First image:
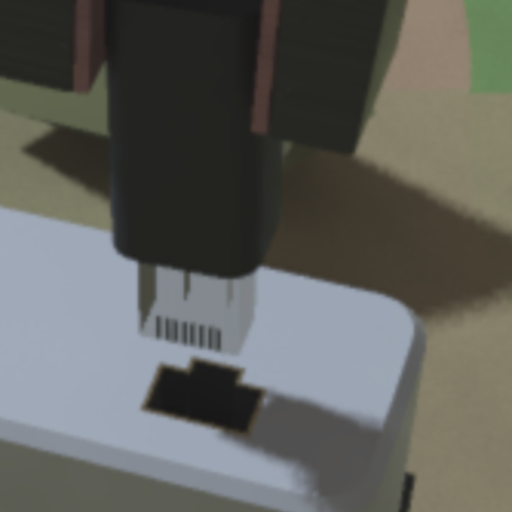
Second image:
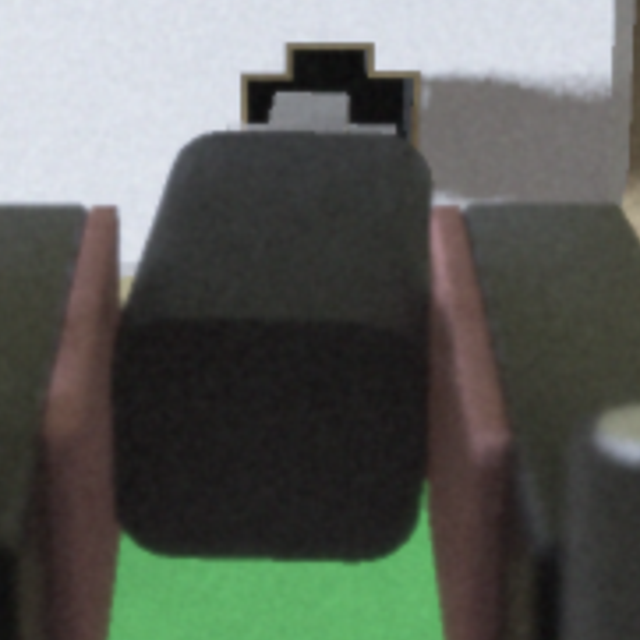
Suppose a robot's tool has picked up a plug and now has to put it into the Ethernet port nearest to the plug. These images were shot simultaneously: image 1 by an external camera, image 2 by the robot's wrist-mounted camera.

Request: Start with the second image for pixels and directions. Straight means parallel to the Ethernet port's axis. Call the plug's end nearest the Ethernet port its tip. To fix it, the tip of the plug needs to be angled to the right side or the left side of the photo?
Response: It needs to be angled to the left side.
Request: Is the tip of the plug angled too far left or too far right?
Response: Too far right
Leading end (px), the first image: (197, 328)
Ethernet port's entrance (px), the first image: (203, 399)
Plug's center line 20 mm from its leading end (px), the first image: (196, 197)
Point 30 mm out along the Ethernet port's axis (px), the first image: (219, 213)
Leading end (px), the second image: (312, 169)
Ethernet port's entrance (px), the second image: (330, 125)
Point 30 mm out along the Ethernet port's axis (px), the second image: (338, 252)
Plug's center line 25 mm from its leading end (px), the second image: (292, 283)
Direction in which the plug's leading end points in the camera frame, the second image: [0.06, -0.36, 0.93]
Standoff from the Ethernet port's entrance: 11.5 mm
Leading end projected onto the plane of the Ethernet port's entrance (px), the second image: (310, 124)
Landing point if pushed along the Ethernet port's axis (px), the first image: (192, 396)
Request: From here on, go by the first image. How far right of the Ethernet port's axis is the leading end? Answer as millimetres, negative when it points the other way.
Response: -1.4
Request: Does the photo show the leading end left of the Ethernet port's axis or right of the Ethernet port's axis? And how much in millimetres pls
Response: 1.4 mm left
